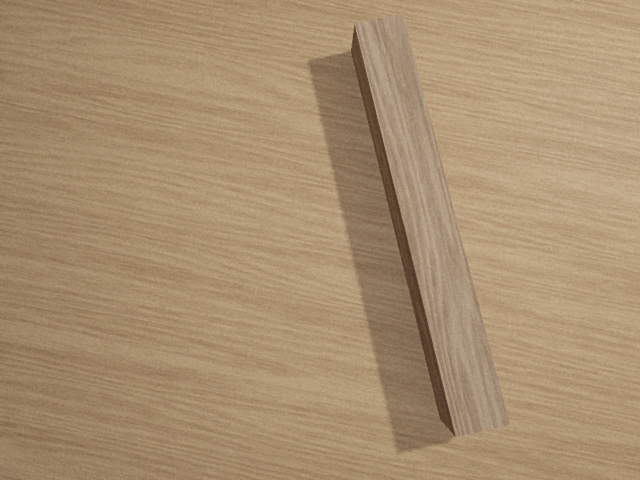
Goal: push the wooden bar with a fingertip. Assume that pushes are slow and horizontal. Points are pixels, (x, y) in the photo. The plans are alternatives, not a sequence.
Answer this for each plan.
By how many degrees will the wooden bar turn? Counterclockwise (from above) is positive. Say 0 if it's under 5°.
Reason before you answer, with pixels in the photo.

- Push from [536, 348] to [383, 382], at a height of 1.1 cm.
Center of mass: [421, 217]
Looking along the push, its line passes 9.9 cm left of the center of mass.
Pushing on the left turns it clockwise.
Answer: -26

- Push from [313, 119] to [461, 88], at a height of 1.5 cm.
Center of mass: [421, 217]
Looking along the push, its line passes 8.2 cm left of the center of mass.
Pushing on the left turns it clockwise.
Answer: -28

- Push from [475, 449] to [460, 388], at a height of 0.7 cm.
Center of mass: [421, 217]
The line of the push goes through the center of mass.
That leaves almost no lever to turn it.
Answer: 0
